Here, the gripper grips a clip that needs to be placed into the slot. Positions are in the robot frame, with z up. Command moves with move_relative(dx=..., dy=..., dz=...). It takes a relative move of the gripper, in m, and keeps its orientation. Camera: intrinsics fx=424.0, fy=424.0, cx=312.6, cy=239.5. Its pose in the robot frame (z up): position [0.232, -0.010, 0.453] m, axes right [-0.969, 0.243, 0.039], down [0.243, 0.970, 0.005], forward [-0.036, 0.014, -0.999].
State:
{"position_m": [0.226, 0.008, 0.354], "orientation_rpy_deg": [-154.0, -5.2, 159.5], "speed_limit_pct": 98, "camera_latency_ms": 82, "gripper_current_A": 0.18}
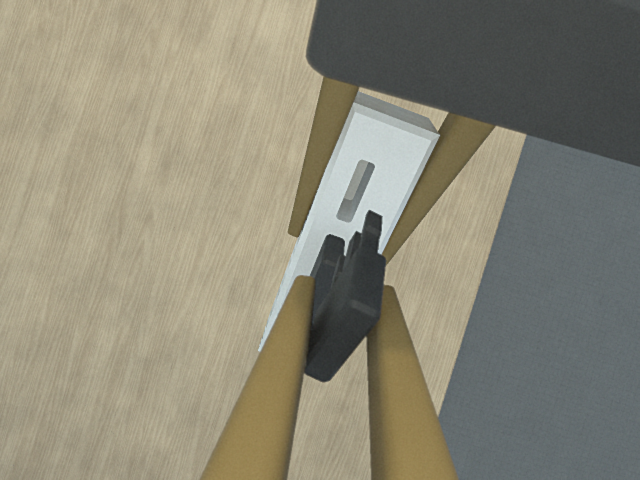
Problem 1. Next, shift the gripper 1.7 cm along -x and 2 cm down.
move_relative(dx=-0.017, dy=0.000, dz=-0.020)

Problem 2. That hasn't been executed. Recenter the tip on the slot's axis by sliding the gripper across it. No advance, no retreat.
move_relative(dx=0.001, dy=-0.003, dz=0.001)
